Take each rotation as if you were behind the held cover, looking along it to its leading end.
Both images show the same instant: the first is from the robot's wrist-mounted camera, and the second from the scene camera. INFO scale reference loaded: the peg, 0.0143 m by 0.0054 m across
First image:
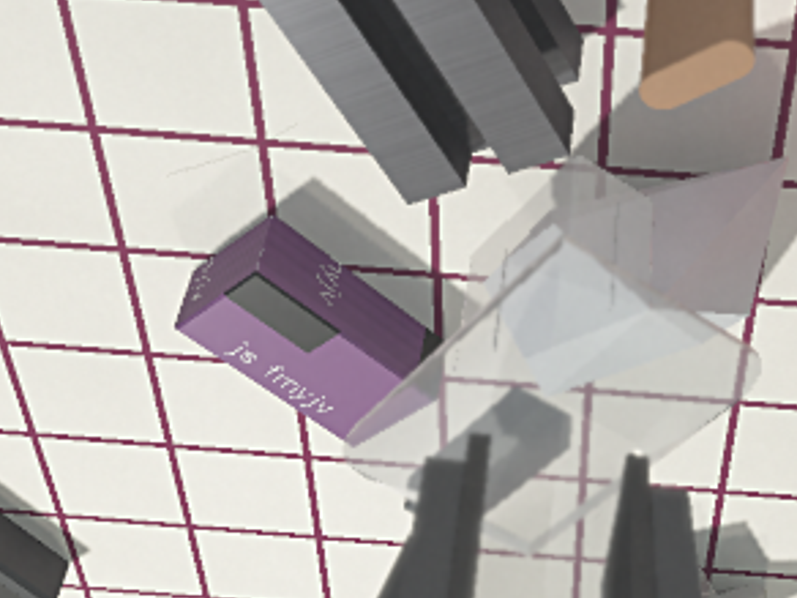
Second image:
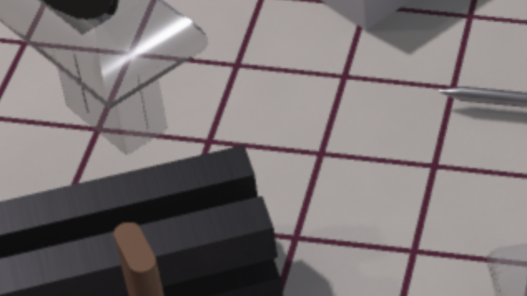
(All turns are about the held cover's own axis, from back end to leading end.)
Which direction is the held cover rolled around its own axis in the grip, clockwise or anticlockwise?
clockwise
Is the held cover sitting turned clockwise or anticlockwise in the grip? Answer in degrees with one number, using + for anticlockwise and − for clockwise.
-30
